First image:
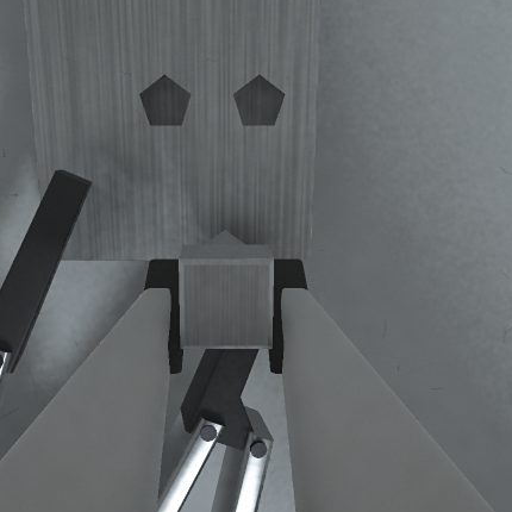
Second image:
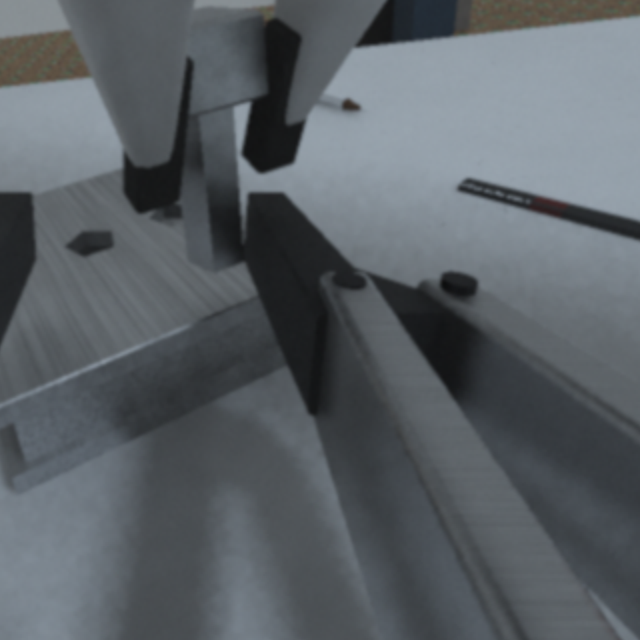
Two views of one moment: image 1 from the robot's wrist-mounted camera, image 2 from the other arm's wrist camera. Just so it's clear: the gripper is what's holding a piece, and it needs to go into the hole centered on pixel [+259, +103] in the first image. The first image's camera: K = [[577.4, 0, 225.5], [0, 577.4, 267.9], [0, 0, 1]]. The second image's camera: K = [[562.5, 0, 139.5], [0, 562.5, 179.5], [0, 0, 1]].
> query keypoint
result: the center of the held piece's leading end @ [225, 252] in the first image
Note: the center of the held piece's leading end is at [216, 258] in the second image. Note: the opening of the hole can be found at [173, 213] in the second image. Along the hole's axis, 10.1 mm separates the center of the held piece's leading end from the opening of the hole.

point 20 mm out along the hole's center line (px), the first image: [263, 101]
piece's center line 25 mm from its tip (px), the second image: [206, 153]
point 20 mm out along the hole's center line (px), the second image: [166, 151]
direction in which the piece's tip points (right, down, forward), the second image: [0.13, 0.91, 0.38]
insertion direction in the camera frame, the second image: [0.13, 0.90, 0.42]
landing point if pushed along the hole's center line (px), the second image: [219, 295]
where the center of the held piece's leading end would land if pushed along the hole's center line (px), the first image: [225, 244]

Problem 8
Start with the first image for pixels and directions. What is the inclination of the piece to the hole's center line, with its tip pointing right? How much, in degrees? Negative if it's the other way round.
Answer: -1

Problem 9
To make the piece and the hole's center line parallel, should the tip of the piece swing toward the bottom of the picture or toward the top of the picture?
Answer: up

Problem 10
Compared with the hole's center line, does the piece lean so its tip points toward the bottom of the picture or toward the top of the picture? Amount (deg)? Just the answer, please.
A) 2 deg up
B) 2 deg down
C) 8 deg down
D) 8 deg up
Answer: B

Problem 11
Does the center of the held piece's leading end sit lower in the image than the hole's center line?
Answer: yes

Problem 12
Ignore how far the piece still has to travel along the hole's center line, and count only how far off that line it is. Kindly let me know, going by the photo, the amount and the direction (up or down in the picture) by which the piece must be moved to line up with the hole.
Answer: Up, 40.6 mm

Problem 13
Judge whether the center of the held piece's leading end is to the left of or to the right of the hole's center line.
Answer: left

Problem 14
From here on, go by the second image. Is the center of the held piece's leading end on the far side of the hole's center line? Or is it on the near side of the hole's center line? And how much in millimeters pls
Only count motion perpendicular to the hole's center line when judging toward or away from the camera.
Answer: near side, 40.5 mm

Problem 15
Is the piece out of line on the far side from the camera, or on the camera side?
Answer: On the camera side, 40.5 mm.

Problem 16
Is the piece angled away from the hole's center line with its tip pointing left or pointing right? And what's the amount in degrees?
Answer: 0 deg
